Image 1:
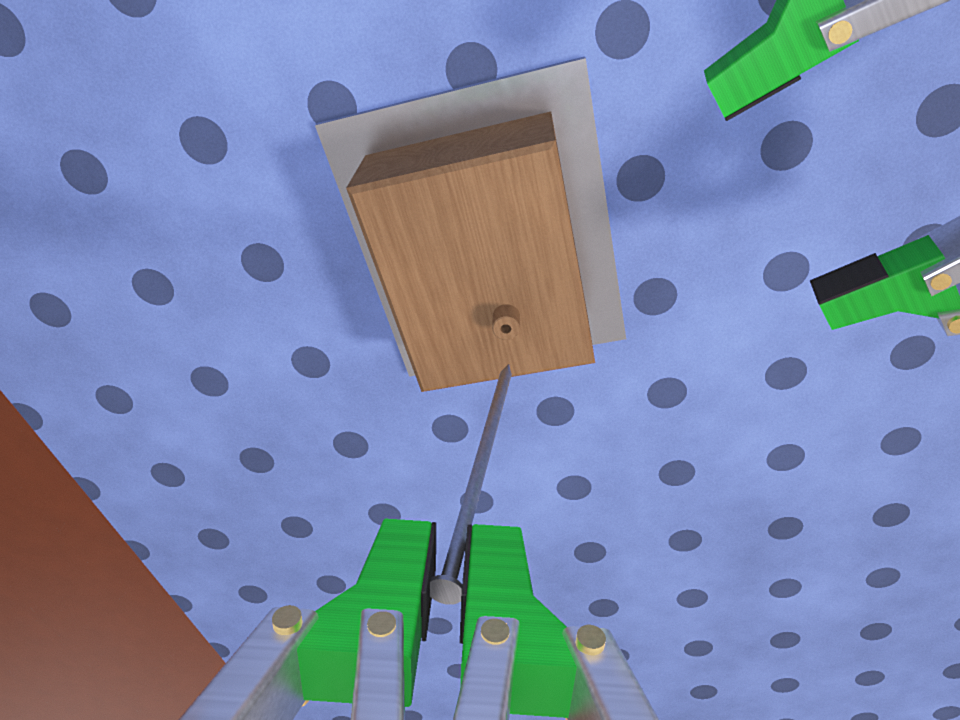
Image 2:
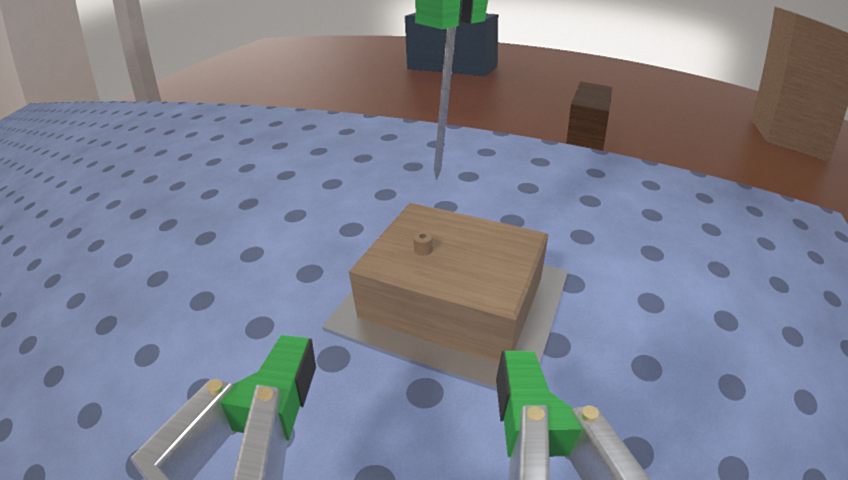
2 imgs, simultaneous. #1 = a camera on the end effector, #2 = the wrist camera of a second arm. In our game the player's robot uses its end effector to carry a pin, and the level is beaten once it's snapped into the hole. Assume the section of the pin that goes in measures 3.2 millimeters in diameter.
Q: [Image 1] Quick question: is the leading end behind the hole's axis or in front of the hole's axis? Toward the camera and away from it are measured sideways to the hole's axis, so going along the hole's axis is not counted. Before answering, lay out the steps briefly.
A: Image 1: leading end at (508, 364), hole at (505, 328)
Image 2: leading end at (436, 179), hole at (422, 236)
Let g be the gap along the axis, d the offset away from image 1's camera, and s the offset to the right in image 1
s ≈ 1.1 mm
In image 1 it looks 10.0 mm out along the axis: 0.53 g + 0.84 d = 10.0
In image 2 it looks 23.3 mm out along the axis: 0.81 g + 0.38 d - 0.45 s = 23.3
Solving: g = 33.8 mm, d = -9.4 mm
Final answer: In front
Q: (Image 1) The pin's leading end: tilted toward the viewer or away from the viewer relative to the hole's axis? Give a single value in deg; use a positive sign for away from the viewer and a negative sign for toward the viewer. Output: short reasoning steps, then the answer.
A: Leading end at (508, 364)
50 mm back along its center line: (473, 489)
If it were straight, that would be at (505, 497)
The difference has a component of 5.5 px toward the viewer
At about 3.24 px/mm, that's 5.5 / 3.24 = 1.7 mm
Its back end leans asin(1.7 / 50) = 2° that way, so its leading end points away from the viewer
Final answer: 2
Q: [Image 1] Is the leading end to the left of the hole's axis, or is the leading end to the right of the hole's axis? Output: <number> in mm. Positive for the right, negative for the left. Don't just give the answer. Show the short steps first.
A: Leading end at (508, 364), hole at (505, 328)
Gap along the axis ≈ 33.8 mm
Pushed straight in, it lands at (509, 303)
Its miss has a component of 3.2 px to the right
Scale that way ≈ 3.08 px/mm
Offset = 3.2 / 3.08 = 1.0 mm
Final answer: 1.0
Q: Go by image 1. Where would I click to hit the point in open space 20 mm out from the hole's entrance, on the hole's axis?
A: (504, 364)
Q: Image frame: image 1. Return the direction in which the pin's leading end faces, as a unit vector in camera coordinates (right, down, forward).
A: [0.19, -0.54, 0.82]
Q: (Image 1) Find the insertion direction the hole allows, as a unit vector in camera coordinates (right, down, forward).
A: [0.05, -0.57, 0.82]
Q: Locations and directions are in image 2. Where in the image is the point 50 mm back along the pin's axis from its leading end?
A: (448, 61)
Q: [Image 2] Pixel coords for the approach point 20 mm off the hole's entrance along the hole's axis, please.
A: (421, 200)
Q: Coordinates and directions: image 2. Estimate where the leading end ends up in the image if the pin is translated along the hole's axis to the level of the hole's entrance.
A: (437, 244)
